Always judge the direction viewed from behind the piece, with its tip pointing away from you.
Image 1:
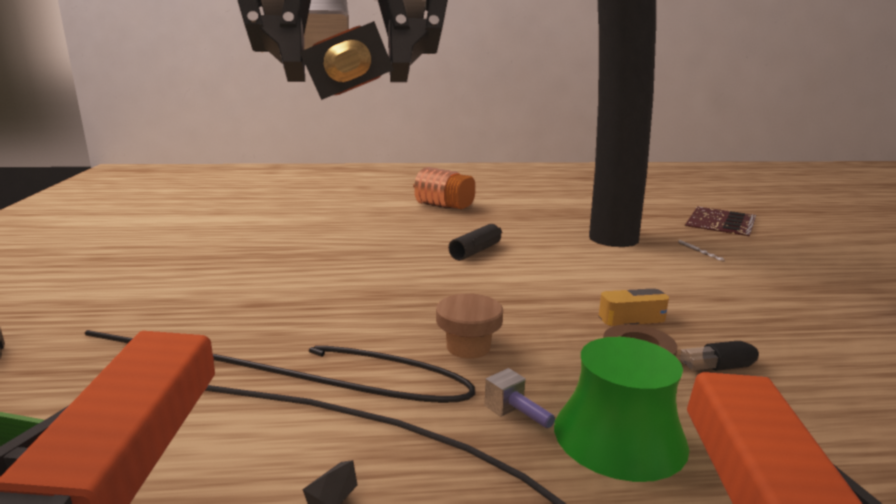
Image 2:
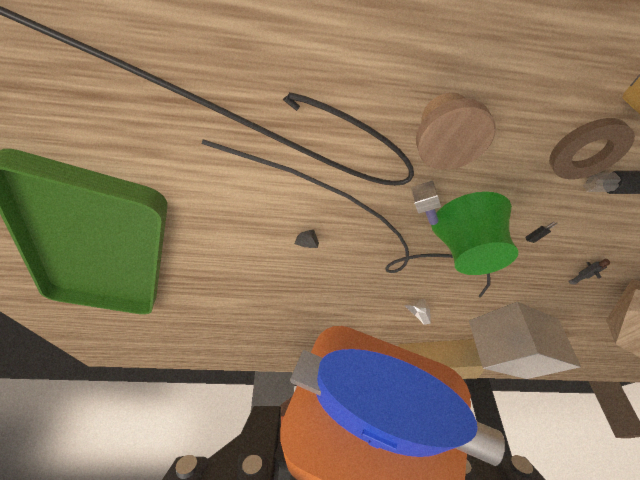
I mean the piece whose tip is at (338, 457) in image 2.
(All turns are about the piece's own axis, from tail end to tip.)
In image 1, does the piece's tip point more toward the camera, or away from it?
Toward
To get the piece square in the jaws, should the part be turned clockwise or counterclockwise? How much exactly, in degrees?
Counterclockwise, 21.9°
